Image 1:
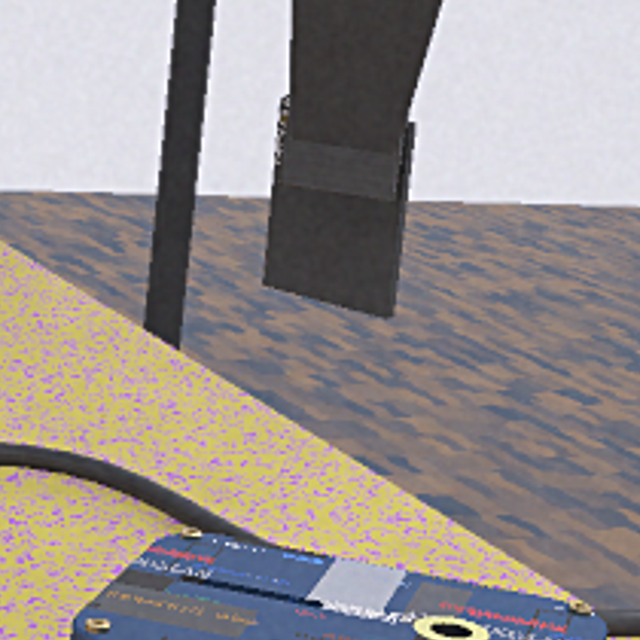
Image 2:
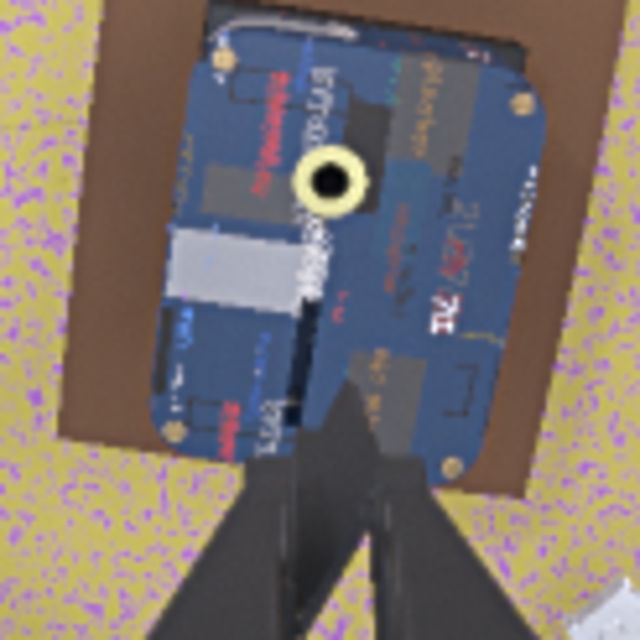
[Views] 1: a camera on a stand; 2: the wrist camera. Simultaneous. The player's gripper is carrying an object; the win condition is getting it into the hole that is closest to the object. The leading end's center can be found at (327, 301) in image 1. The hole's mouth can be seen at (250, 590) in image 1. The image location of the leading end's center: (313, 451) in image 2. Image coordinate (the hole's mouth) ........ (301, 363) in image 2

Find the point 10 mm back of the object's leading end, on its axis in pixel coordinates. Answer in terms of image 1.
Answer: (333, 242)
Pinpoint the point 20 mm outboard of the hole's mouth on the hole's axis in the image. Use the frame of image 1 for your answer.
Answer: (263, 478)
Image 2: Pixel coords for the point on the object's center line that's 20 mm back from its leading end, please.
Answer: (328, 518)
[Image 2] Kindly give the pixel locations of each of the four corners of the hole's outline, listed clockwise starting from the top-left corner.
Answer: (301, 297), (321, 299), (300, 427), (281, 424)
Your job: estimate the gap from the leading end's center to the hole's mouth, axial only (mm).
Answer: 51.8
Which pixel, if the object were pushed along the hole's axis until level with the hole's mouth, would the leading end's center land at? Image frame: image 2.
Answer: (309, 327)
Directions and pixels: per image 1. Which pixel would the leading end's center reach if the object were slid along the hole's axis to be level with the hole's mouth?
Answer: (291, 599)
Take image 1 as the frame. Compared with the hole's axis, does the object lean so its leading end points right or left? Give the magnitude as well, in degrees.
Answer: 1° right
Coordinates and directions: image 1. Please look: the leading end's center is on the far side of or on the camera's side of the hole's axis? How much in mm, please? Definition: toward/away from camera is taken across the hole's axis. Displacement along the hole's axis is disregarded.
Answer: 1.9 mm to the camera's side
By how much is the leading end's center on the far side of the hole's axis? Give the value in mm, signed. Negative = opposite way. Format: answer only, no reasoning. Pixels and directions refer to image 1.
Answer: -1.9
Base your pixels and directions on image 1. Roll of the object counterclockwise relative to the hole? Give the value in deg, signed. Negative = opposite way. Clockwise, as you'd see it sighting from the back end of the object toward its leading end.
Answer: -18
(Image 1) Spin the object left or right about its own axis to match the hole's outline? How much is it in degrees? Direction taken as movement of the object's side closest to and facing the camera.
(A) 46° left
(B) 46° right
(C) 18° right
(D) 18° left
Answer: C
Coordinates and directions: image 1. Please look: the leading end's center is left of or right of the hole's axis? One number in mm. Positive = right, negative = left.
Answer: 7.0
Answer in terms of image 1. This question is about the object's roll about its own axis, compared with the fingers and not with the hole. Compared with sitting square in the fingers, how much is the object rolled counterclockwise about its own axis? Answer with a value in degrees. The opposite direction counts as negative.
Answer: -27
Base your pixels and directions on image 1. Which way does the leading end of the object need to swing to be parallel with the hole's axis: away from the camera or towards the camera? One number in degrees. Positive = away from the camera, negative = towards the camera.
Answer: -5
